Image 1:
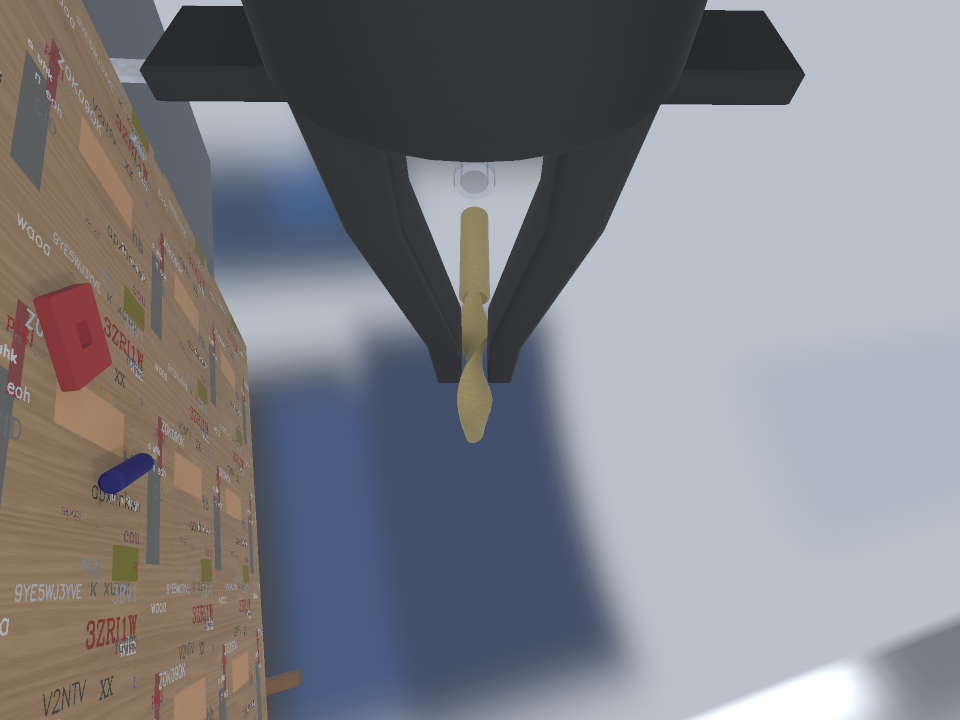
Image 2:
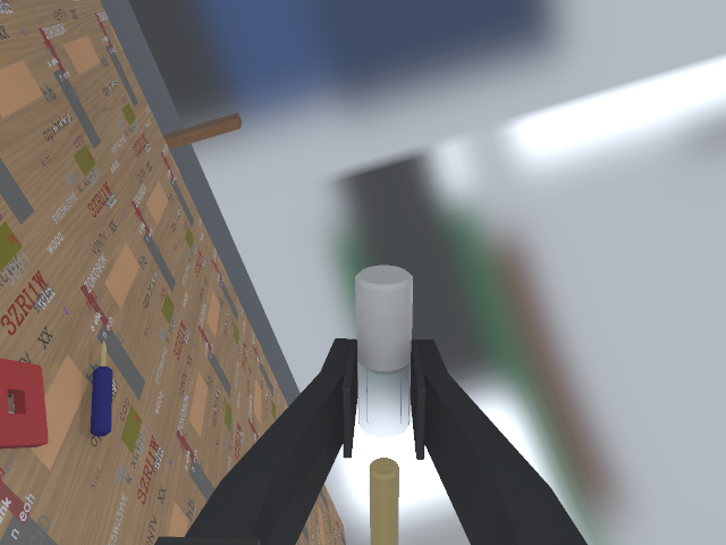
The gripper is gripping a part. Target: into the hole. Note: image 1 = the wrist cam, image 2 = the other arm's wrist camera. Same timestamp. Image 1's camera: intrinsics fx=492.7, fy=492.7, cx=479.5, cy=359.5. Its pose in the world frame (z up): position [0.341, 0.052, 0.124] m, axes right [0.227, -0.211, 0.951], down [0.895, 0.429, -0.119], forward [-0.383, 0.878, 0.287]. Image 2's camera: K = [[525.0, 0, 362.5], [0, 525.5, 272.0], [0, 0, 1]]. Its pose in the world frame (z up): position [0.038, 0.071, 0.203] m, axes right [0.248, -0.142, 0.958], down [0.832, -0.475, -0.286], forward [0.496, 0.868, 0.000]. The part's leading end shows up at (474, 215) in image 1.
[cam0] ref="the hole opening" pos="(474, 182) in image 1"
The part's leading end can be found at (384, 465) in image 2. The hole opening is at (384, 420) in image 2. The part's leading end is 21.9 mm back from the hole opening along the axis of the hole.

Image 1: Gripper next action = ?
It's lined up and straight, so push it straight in.
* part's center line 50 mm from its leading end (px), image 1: (474, 307)
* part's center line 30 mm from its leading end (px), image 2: (384, 522)
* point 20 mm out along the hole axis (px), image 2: (384, 462)
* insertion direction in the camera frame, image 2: [-0.02, -0.92, -0.39]
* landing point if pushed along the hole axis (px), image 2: (384, 420)
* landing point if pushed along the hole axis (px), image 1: (474, 182)
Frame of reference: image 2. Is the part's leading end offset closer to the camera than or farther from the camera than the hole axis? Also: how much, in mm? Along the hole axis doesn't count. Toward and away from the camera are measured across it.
0.0 mm
